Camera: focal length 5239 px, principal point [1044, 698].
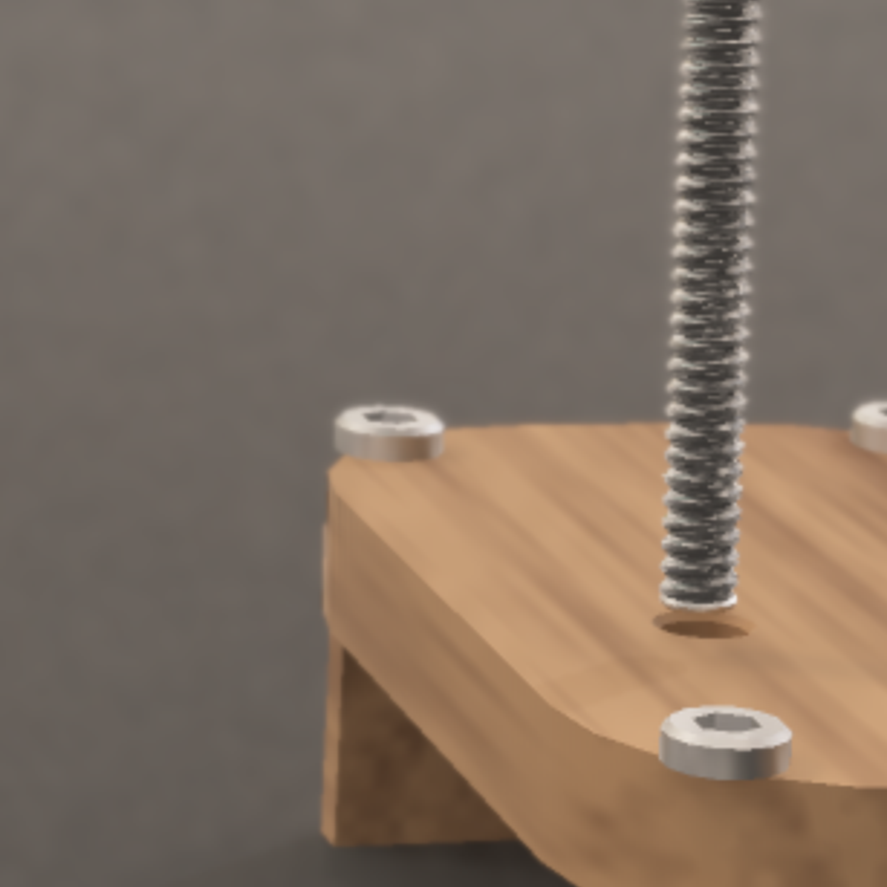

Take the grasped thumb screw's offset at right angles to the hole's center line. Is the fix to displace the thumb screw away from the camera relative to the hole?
Yes
